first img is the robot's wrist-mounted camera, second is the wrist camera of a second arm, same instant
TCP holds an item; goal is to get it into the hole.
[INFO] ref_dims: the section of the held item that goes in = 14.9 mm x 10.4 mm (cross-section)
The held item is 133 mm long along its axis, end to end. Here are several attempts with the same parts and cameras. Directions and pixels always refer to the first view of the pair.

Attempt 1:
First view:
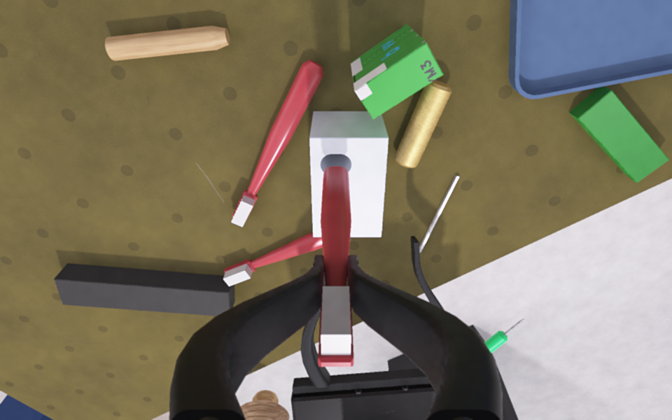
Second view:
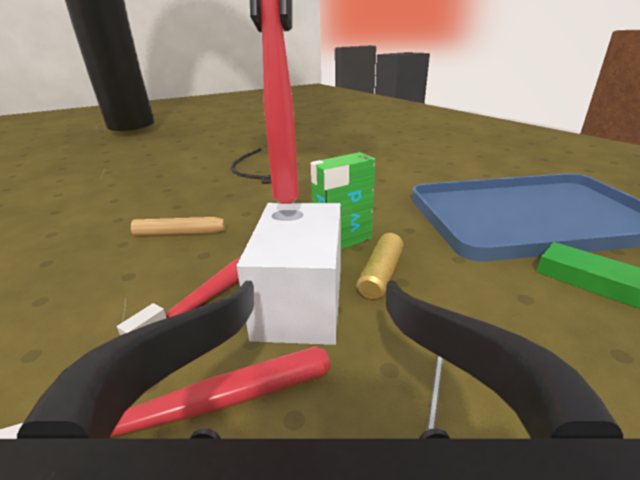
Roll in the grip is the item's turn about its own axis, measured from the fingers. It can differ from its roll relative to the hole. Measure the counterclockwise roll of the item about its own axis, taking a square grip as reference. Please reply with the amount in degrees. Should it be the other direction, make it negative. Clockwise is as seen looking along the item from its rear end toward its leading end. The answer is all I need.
0.0

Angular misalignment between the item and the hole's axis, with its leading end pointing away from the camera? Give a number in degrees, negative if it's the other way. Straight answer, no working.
0.0

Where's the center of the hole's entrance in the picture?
(336,165)

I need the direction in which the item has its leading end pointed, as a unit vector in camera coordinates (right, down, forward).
[0.00, -0.53, 0.85]

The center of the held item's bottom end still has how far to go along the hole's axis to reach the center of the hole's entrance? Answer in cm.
0.85 cm

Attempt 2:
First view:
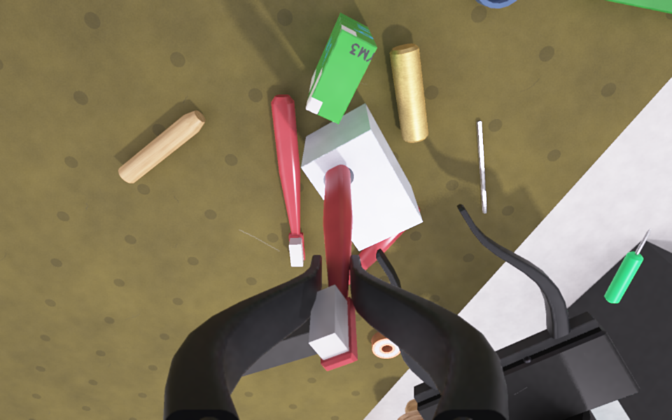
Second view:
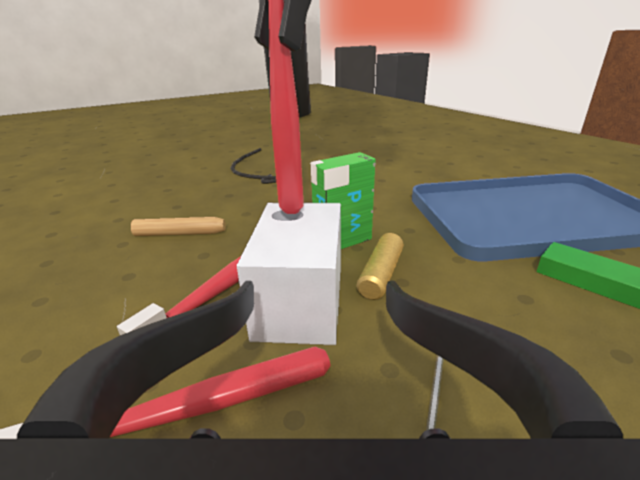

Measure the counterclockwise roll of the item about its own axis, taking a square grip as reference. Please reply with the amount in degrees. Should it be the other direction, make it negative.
28.7

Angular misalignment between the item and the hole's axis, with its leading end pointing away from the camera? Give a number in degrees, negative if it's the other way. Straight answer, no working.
0.0

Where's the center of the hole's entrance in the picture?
(338,178)

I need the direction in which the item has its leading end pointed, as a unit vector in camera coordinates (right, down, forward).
[0.00, -0.53, 0.85]

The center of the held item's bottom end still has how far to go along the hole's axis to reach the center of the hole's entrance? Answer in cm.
0.01 cm

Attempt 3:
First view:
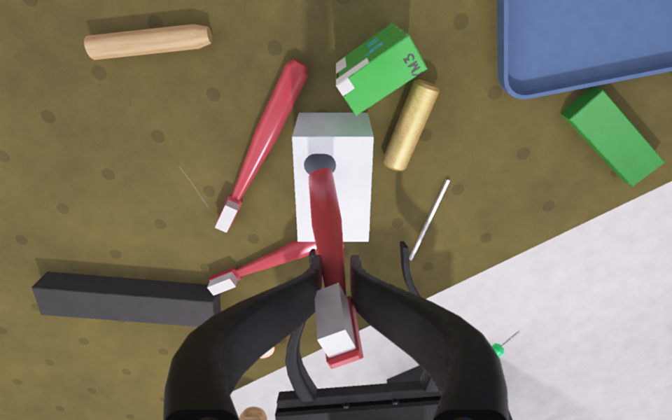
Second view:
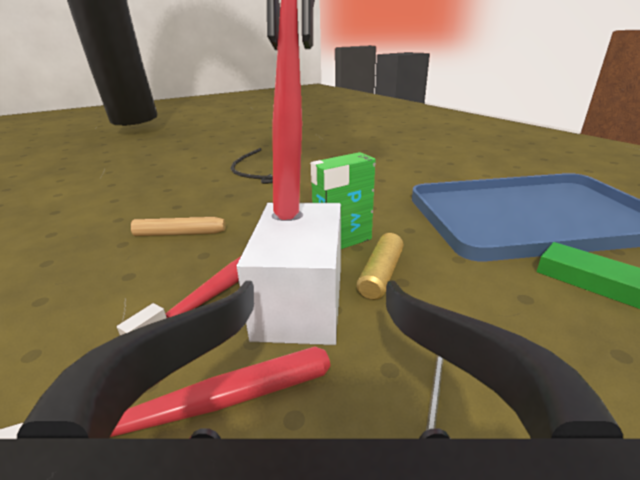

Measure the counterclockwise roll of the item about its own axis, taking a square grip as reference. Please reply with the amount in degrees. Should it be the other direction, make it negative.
22.1

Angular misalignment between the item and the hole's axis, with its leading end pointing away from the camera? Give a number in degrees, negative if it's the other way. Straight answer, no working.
-0.9

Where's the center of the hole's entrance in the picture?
(319,165)

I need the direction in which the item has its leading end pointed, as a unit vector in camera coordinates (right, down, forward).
[-0.09, -0.51, 0.85]

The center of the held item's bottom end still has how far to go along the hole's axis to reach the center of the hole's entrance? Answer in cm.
0.13 cm

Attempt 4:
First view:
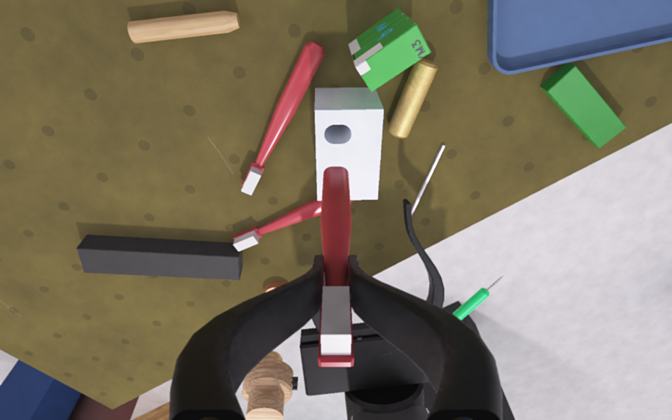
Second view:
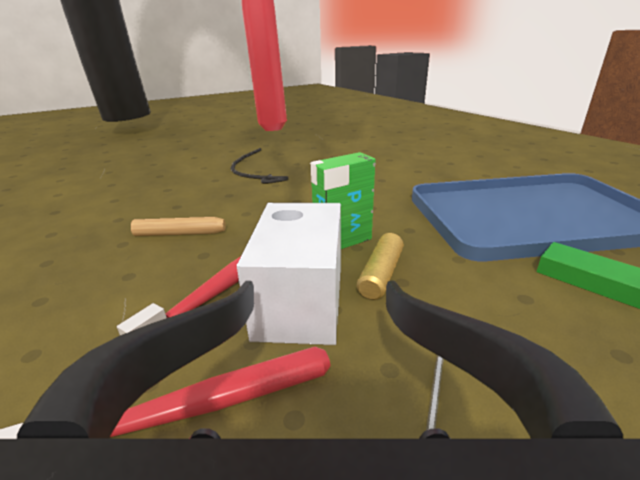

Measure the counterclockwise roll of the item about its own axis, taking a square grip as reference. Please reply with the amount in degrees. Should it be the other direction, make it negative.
0.0

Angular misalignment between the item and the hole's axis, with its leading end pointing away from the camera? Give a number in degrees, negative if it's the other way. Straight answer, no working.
2.1

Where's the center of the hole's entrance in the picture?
(337,134)

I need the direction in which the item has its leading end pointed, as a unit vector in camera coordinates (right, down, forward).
[0.00, -0.53, 0.85]

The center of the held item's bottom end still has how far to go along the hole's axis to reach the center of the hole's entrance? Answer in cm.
5.00 cm
